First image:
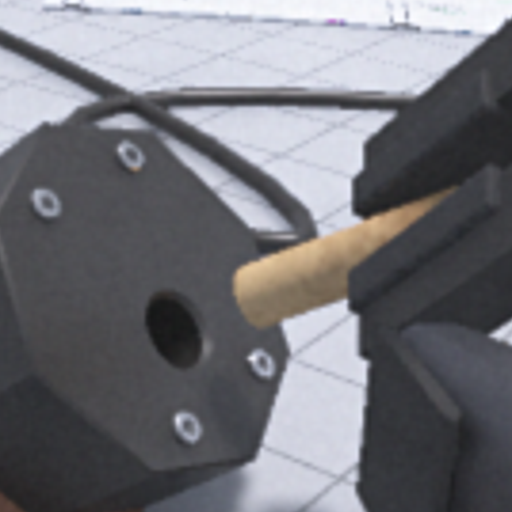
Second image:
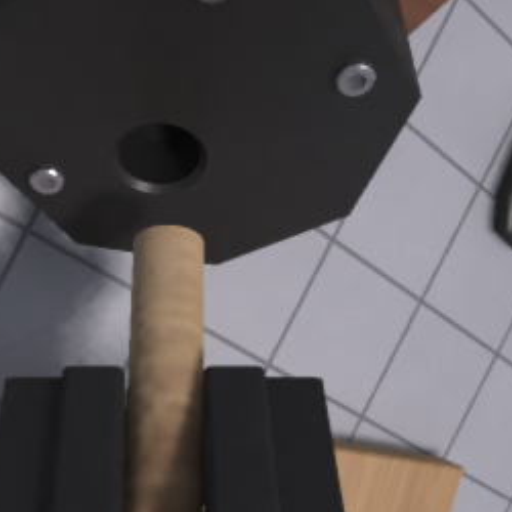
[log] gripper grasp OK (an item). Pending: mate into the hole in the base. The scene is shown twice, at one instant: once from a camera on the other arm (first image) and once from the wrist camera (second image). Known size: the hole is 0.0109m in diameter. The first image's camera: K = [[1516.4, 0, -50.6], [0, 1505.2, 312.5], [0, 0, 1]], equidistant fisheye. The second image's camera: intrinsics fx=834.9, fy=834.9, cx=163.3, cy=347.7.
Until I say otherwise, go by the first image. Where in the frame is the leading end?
[253, 297]
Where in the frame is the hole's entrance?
[178, 330]
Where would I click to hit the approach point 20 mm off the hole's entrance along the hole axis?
[280, 275]
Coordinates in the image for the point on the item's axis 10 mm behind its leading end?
[313, 275]
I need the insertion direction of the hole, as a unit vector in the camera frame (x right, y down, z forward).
[-0.57, 0.37, 0.73]
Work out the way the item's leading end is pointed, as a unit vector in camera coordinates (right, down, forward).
[-0.69, 0.28, 0.66]
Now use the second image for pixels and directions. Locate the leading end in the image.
[168, 244]
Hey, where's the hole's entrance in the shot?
[159, 160]
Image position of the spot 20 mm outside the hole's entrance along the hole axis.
[157, 279]
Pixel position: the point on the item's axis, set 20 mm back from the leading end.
[165, 391]
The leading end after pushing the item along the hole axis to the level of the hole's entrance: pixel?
[169, 172]
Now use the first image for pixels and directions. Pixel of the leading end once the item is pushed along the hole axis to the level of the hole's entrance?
[191, 330]
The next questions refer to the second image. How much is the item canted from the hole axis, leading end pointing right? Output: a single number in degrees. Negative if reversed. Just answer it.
0.5
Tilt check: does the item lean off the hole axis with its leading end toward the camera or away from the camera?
Toward
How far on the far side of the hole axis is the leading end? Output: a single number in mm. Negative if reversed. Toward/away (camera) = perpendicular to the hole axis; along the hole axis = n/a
2.2
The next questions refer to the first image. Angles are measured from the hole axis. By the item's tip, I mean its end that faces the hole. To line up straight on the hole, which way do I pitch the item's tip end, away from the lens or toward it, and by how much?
Away from the lens, 5.6°
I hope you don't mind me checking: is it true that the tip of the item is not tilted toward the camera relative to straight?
No
